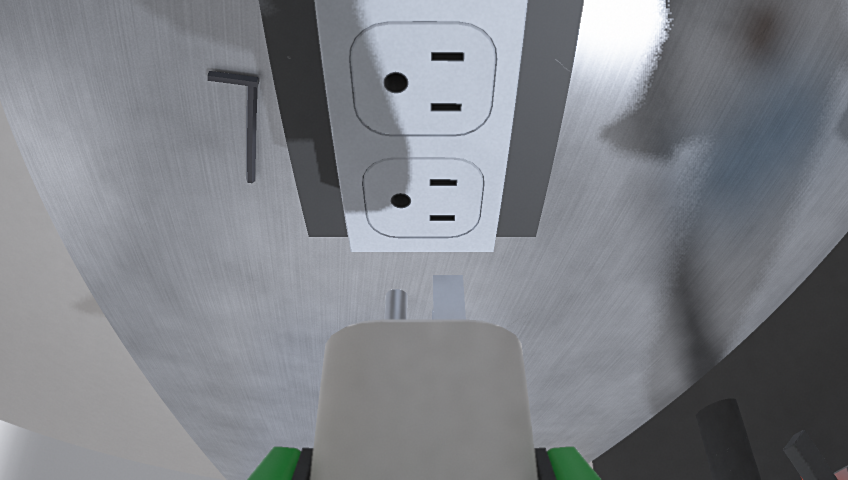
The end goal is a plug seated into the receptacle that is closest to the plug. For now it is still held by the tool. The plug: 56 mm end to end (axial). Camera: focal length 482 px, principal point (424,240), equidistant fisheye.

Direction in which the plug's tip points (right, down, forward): [0.00, -0.74, 0.68]
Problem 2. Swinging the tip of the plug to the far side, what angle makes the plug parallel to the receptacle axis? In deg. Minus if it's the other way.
0.0
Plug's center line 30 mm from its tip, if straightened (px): (423,422)
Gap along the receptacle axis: 30 mm
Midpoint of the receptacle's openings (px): (423,200)
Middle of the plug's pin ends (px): (423,293)
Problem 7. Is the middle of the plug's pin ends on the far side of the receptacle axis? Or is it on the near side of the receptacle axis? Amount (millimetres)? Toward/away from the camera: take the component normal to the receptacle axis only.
0 mm
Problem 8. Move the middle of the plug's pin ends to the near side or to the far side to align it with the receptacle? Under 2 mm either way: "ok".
ok
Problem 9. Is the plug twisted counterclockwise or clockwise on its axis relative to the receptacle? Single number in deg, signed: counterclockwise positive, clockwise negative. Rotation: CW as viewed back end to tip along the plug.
0.0
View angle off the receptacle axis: 42.8°
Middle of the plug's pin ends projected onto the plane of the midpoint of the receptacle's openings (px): (423,200)
